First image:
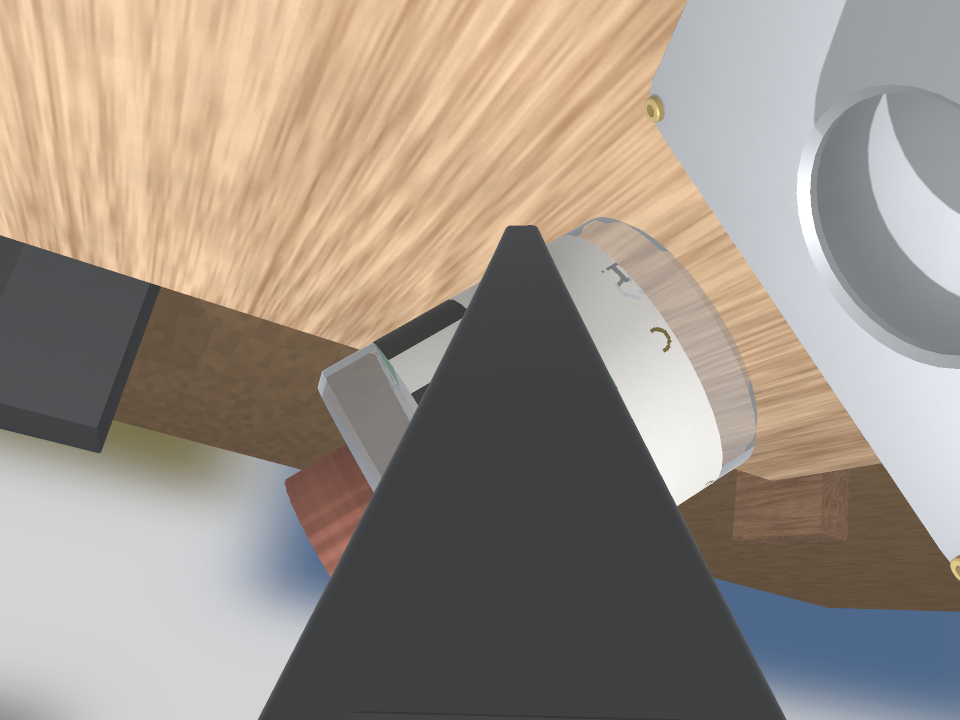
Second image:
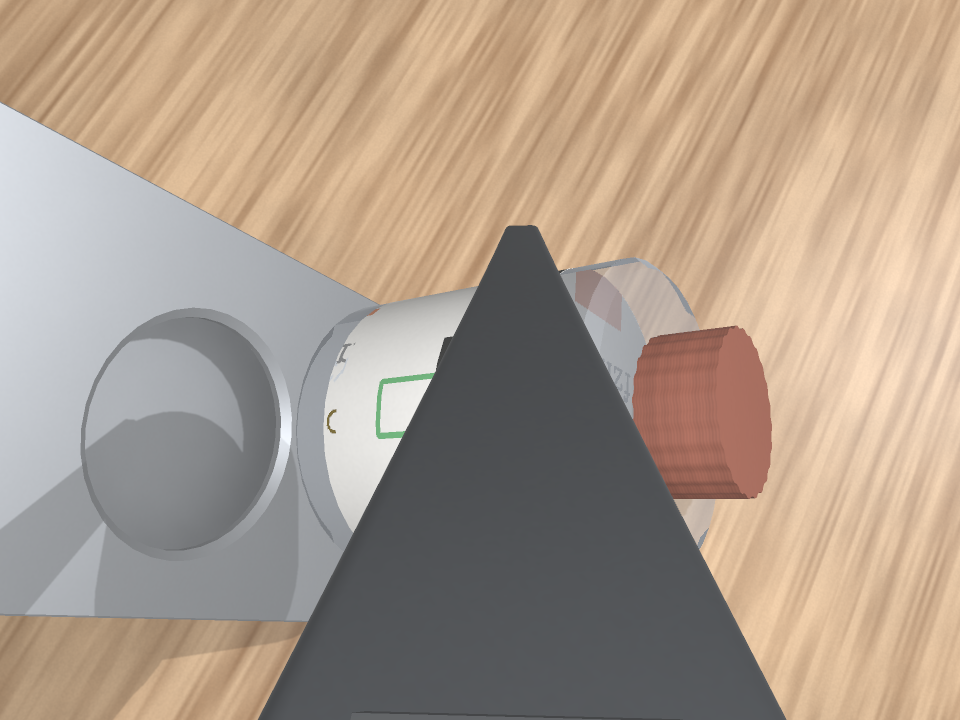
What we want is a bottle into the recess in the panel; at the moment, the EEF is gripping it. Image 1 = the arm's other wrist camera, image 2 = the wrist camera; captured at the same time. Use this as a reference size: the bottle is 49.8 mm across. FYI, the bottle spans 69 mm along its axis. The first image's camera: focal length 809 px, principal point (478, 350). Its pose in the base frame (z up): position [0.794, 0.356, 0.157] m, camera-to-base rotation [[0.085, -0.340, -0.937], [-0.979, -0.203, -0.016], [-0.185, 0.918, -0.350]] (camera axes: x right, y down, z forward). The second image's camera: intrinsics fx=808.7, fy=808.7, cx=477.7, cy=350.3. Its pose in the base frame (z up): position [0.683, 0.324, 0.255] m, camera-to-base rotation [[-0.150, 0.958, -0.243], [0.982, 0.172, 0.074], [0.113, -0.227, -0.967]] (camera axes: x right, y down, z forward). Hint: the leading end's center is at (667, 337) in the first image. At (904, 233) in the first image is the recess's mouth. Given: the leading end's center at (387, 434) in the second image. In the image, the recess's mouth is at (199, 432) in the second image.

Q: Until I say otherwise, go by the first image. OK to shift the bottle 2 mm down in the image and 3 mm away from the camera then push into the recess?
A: Not yet. That move goes the wrong way. Tilt the bottle's tail end 5° up in the image and 4° toward the camera, pivoting on its leading end. Move the bottle 2 mm down in the image and 3 mm toward the camera. Then slide it straight in.
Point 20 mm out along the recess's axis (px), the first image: (821, 274)
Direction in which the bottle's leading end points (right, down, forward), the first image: [0.85, -0.50, 0.16]
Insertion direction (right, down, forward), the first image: [0.88, -0.41, 0.23]
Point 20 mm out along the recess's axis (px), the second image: (262, 437)
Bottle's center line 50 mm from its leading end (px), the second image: (624, 419)
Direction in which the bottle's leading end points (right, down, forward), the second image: [-0.81, 0.11, 0.57]
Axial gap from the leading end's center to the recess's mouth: 51 mm
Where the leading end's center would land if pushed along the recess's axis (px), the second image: (211, 423)
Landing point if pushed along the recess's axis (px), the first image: (888, 229)
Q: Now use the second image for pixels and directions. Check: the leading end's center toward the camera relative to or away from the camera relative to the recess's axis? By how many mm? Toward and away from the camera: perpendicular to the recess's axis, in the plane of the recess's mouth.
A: Away, 3 mm
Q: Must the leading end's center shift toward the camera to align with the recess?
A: Yes
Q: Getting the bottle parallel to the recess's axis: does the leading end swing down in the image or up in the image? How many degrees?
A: Up, 6°
